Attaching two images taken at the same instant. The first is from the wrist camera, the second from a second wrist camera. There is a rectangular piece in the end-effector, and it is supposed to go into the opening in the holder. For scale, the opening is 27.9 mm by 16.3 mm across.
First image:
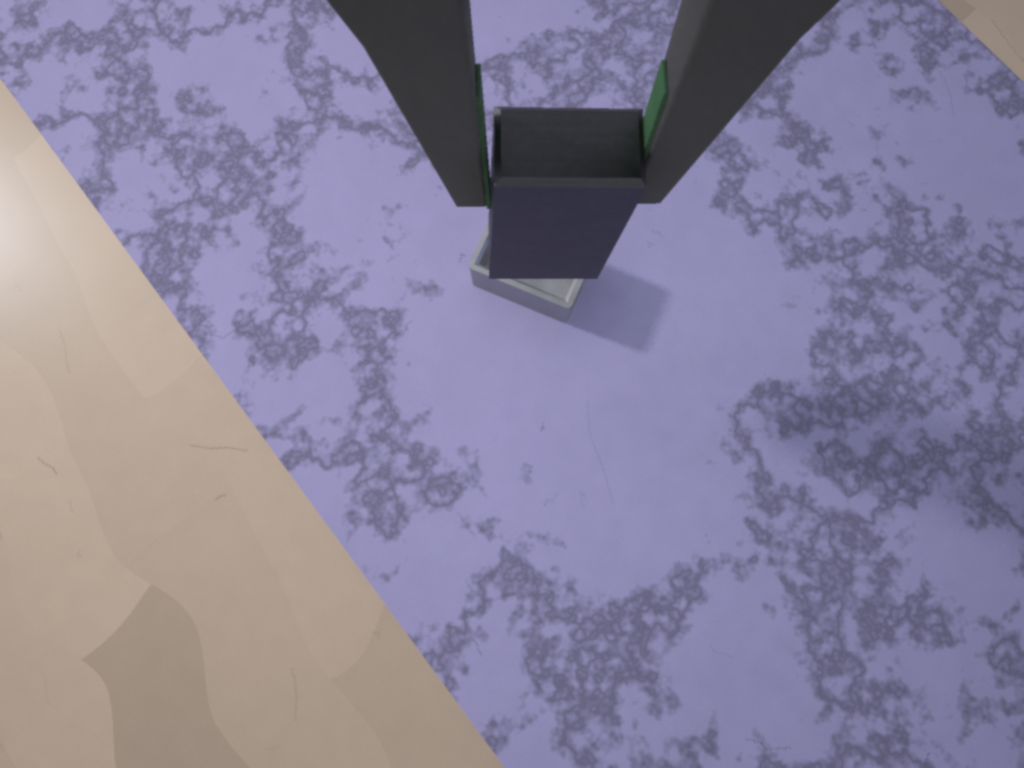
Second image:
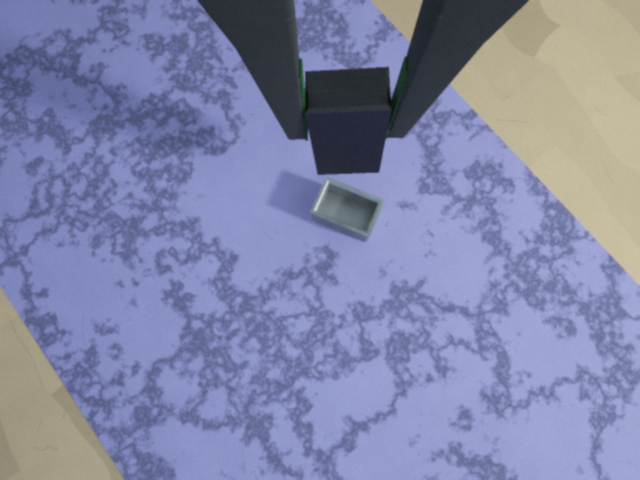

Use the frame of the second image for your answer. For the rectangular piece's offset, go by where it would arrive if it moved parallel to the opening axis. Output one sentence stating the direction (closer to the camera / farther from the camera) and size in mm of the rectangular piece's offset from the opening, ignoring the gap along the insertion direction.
The rectangular piece is 11.5 mm farther from the camera.
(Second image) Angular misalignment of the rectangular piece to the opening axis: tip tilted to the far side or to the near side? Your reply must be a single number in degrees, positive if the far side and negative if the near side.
-0.9
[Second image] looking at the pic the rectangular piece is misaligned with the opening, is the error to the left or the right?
to the left
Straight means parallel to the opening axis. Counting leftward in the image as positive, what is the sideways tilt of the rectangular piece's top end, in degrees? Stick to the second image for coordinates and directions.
3.5°
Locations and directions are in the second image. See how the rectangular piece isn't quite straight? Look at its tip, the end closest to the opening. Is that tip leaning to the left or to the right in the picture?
Right
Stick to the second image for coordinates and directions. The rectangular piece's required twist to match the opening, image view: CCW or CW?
CW
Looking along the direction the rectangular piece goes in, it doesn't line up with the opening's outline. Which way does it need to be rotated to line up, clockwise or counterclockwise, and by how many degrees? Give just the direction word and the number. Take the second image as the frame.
clockwise 24.2
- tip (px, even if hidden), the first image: (542, 251)
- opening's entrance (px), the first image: (532, 256)
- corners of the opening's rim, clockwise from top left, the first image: (500, 215), (586, 249), (565, 298), (478, 262)
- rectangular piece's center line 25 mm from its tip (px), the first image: (552, 210)
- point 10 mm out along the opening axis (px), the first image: (533, 243)
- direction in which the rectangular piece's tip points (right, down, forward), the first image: [-0.05, 0.16, 0.99]
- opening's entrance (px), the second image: (347, 206)
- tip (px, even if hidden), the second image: (347, 158)
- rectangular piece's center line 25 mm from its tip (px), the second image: (347, 132)
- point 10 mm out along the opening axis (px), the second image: (348, 200)
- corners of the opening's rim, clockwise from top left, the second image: (328, 182), (378, 202), (366, 231), (316, 210)
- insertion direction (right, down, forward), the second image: [0.01, 0.18, 0.98]
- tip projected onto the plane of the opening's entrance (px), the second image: (344, 183)
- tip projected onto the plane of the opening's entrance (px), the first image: (538, 294)
